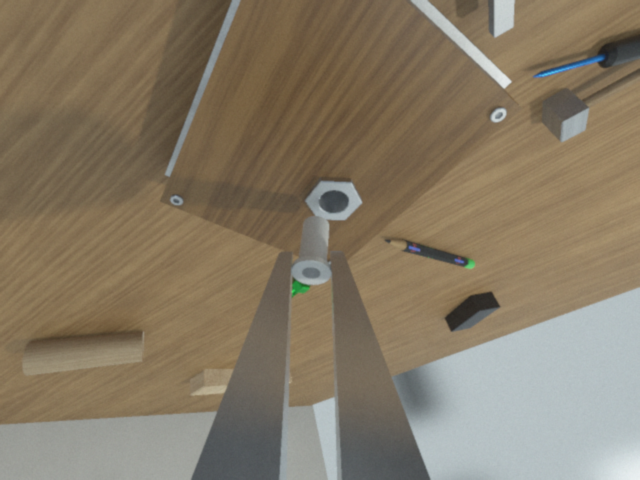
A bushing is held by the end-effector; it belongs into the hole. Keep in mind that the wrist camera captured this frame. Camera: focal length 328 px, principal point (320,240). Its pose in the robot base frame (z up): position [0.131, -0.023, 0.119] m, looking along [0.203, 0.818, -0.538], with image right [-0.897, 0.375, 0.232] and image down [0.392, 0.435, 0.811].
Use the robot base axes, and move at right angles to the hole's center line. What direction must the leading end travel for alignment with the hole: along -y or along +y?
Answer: -y

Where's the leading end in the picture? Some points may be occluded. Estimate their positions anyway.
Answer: (316,225)

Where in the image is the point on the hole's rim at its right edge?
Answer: (348,201)

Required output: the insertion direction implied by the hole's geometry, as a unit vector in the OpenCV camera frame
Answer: [-0.01, -0.74, 0.67]

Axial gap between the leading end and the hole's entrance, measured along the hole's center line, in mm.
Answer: 7.9 mm

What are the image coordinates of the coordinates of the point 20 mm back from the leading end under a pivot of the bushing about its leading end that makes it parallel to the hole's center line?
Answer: (316,265)

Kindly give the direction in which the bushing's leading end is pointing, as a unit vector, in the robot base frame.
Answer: [-0.20, 0.26, -0.94]

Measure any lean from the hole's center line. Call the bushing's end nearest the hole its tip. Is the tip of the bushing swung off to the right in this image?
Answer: Yes.

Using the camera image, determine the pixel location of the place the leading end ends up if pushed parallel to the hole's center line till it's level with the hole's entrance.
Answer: (316,211)

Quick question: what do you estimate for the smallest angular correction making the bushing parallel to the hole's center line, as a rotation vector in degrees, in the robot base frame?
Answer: [-3, -4, 0]

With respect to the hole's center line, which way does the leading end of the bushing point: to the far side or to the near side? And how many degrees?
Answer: Far side, 1°

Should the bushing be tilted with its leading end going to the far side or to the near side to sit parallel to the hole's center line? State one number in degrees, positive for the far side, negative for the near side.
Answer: -1

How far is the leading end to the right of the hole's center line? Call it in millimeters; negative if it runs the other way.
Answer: -7.3

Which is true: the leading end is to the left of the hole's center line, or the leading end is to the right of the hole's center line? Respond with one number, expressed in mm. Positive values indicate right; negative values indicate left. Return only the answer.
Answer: -7.3

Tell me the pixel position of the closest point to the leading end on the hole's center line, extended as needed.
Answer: (334,216)

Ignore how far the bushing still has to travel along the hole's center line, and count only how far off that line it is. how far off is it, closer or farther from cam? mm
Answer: farther, 4.6 mm

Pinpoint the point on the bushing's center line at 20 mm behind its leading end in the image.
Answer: (312,264)

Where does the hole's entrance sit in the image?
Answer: (333,202)
